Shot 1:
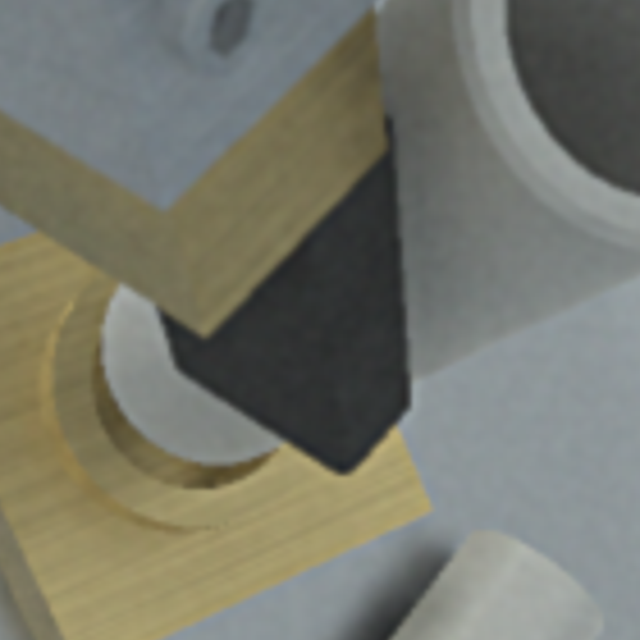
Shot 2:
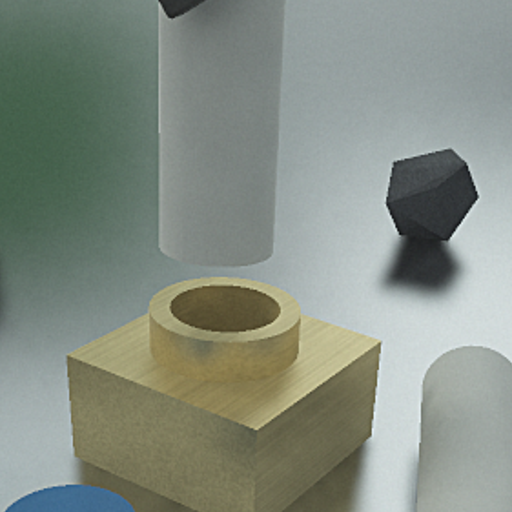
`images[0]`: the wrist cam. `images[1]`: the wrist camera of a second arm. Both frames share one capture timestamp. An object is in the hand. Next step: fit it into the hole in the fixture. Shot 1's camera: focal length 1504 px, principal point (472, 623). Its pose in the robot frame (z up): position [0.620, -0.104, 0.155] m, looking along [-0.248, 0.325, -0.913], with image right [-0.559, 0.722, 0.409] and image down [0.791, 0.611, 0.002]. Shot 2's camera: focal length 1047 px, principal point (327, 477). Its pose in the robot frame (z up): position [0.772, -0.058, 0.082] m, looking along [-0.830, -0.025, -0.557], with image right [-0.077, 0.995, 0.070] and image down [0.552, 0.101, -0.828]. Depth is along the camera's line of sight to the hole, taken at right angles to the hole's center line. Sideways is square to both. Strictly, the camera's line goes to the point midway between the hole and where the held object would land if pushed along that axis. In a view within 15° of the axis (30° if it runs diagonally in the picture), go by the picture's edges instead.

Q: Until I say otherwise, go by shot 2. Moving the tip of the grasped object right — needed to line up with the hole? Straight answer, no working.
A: Yes
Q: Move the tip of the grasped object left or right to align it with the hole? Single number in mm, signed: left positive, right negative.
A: -1.9
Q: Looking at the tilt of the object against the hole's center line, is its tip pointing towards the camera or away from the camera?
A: Towards
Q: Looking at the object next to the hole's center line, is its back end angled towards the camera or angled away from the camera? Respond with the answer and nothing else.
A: Away
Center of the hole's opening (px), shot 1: (196, 386)
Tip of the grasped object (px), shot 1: (212, 355)
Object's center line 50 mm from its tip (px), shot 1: (409, 212)
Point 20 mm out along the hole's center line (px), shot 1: (244, 358)
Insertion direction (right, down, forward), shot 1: [-0.41, 0.00, 0.91]
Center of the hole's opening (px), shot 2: (225, 307)
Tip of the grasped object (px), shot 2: (216, 248)
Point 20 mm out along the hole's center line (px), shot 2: (227, 214)
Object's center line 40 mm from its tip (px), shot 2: (221, 33)
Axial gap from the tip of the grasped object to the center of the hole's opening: 12.6 mm
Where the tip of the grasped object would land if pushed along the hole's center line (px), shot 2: (216, 306)
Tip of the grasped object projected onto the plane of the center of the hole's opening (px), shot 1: (183, 373)
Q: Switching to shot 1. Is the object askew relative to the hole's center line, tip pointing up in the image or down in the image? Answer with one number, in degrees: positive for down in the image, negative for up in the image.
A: +1
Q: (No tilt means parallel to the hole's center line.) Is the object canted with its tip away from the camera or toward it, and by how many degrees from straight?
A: Tip toward the camera, 4°
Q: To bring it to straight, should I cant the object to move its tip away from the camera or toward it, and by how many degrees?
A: Tip away from the camera, 4°
